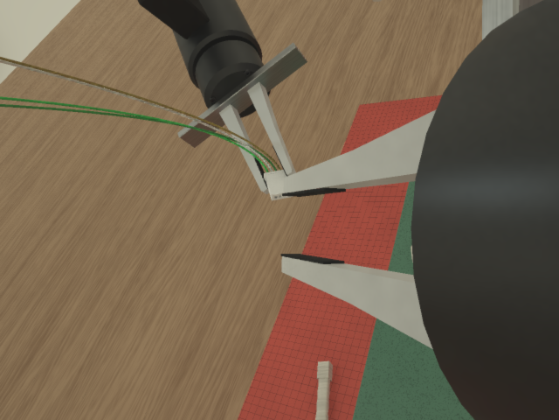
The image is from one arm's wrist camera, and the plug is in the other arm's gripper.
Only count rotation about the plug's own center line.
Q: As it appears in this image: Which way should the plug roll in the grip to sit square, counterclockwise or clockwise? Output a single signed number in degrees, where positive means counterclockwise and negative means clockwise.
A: 32
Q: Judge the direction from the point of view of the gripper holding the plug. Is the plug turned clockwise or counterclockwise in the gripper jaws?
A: counterclockwise
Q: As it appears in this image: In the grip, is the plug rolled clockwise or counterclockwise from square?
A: clockwise
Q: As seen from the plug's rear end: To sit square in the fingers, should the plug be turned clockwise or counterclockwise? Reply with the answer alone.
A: clockwise
